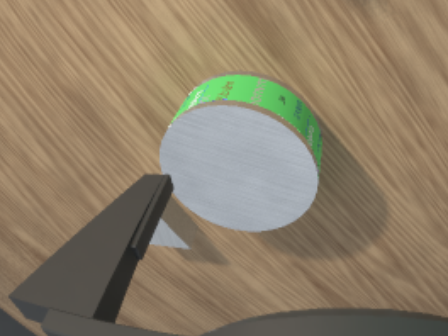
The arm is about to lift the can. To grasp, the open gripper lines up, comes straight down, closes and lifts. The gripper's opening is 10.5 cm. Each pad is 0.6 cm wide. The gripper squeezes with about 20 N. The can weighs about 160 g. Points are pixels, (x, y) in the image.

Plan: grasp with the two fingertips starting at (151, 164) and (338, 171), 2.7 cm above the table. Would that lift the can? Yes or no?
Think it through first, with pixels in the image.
Way in: clear.
The fingers overlap it by 0.8 cm from their tips.
Width at the pads: 8.4 cm
Once gripped, the pads press on it head-on.
Weight: about 160 g
Center of mass: (243, 154), 0.2 cm horizontally from the middle of where it's gripped
The pads can hold that.
Answer: Yes
